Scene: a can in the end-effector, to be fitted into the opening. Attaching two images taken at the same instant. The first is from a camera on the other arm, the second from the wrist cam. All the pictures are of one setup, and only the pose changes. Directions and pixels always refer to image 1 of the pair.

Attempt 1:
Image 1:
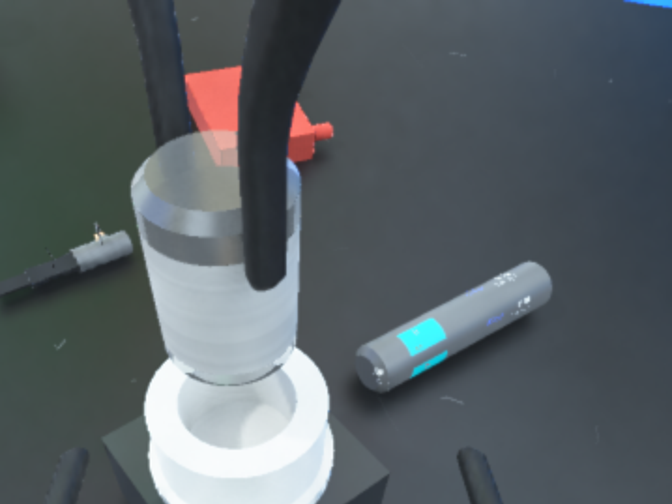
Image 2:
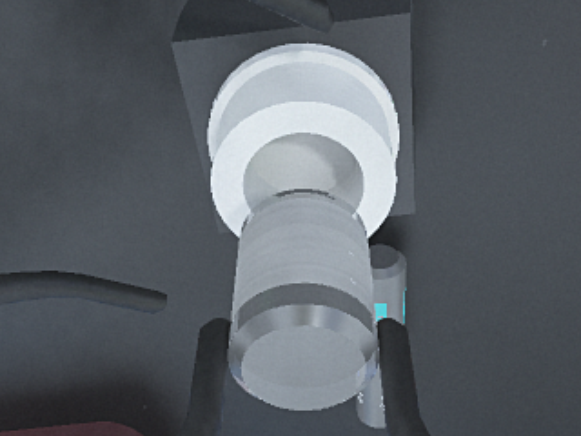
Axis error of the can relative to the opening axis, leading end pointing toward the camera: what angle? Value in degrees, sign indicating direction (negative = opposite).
0
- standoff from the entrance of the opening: 14.8 mm

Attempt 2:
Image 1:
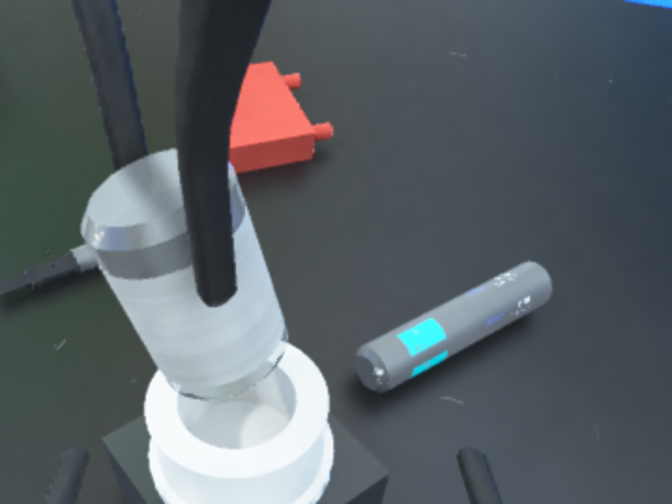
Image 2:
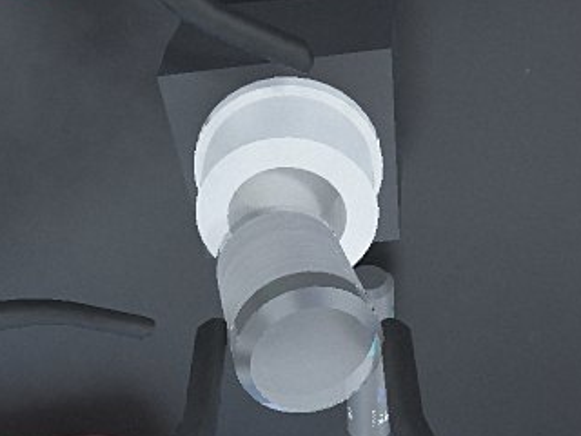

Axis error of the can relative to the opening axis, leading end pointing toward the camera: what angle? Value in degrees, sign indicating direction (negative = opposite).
+6
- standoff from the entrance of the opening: 13.5 mm
